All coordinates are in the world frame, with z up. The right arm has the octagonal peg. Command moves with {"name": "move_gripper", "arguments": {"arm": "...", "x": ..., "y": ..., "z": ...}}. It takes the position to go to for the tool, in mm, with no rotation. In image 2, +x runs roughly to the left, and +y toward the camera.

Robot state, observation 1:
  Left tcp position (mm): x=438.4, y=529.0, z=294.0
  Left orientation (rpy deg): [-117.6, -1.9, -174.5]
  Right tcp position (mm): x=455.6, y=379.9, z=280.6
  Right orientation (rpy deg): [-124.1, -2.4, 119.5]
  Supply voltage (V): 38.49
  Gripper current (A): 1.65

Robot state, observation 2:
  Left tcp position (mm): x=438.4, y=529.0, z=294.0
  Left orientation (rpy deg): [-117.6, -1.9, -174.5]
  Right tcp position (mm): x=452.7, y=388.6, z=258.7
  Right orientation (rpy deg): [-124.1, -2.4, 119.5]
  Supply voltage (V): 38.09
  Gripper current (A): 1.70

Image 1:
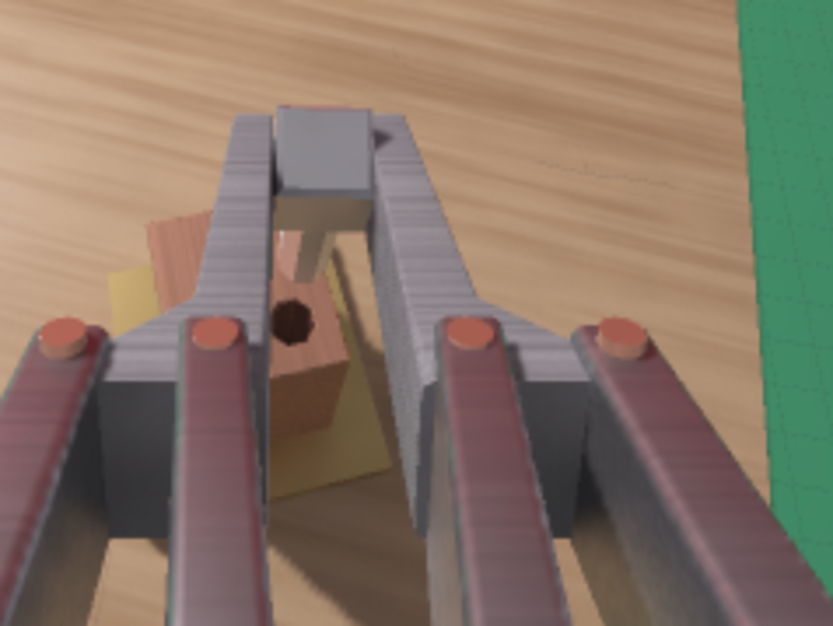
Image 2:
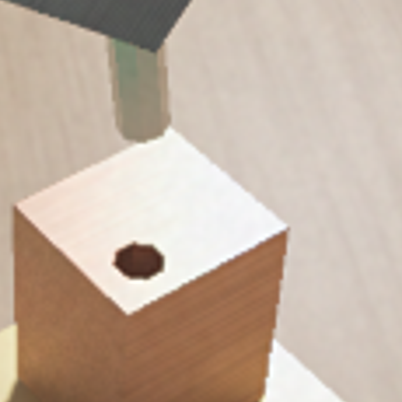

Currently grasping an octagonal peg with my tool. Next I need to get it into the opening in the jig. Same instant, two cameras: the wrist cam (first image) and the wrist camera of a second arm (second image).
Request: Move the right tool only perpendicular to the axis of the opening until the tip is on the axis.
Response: {"name": "move_gripper", "arguments": {"arm": "right", "x": 452.2, "y": 388.0, "z": 258.7}}

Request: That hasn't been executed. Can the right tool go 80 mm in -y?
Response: {"name": "move_gripper", "arguments": {"arm": "right", "x": 452.7, "y": 308.6, "z": 258.7}}
